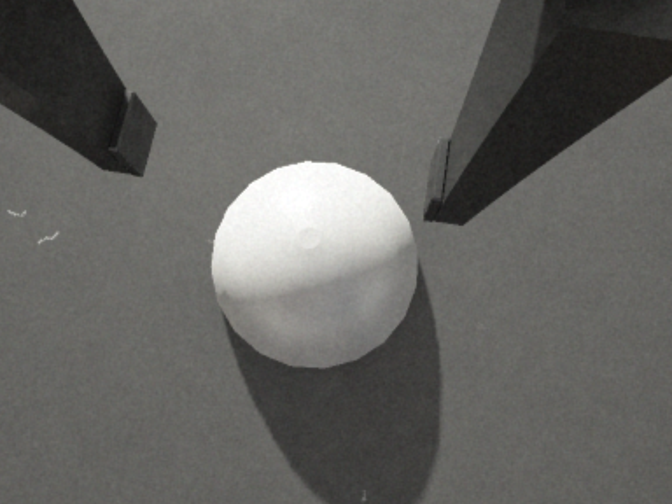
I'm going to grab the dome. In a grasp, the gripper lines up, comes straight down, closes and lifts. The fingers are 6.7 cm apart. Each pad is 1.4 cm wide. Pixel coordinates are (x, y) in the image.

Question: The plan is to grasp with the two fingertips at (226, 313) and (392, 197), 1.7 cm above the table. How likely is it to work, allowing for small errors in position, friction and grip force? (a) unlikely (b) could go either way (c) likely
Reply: b
